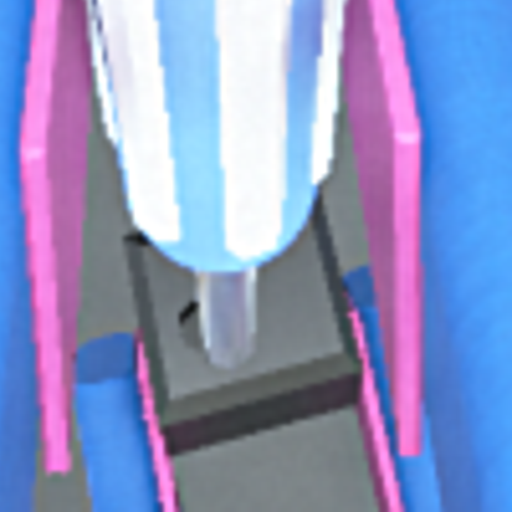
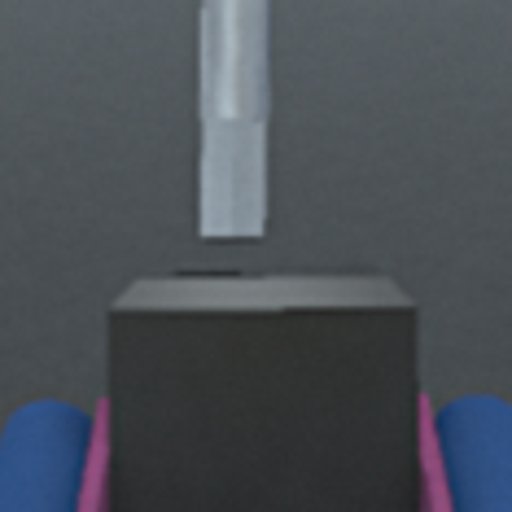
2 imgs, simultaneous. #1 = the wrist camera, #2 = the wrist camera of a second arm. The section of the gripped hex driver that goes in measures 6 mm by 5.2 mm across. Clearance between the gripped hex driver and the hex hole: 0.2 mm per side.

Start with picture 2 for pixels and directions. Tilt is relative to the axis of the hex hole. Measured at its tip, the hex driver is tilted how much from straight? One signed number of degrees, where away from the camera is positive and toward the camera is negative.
-3°

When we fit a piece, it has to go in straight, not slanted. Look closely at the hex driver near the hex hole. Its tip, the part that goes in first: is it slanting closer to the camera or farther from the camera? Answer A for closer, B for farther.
A

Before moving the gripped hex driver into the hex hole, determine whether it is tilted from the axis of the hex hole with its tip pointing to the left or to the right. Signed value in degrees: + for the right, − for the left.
-2

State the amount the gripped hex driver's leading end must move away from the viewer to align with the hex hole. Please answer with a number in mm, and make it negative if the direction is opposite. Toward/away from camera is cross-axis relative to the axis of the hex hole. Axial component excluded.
2.9

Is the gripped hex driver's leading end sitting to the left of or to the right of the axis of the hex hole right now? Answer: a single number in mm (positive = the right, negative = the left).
2.1

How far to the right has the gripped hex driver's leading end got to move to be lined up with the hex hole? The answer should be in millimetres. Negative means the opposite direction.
-2.1

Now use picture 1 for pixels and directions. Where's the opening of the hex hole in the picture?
(204, 323)

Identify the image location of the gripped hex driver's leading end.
(228, 342)

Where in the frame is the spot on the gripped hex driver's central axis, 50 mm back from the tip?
(222, 210)

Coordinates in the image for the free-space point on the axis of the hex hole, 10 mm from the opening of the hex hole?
(201, 307)

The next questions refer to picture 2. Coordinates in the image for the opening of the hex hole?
(207, 273)

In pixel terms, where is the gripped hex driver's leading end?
(232, 240)

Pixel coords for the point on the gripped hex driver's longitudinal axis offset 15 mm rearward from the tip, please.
(235, 62)

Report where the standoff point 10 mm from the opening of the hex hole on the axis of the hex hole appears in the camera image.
(206, 155)

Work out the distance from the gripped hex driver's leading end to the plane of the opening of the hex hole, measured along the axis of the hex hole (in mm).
2.9 mm

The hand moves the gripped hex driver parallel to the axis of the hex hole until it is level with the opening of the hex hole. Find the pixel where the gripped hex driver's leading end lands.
(232, 275)

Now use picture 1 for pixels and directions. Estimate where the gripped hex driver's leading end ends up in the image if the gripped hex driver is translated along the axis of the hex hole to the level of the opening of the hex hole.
(229, 346)

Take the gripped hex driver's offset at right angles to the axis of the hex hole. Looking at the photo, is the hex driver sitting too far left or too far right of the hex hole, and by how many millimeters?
Too far right, 2.8 mm

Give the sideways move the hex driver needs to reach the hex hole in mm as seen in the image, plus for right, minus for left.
-2.8 mm

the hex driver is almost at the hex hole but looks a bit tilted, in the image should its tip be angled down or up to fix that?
its tip should be angled up.

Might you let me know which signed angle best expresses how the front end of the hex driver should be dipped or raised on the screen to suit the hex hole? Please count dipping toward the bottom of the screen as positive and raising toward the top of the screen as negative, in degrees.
-3°
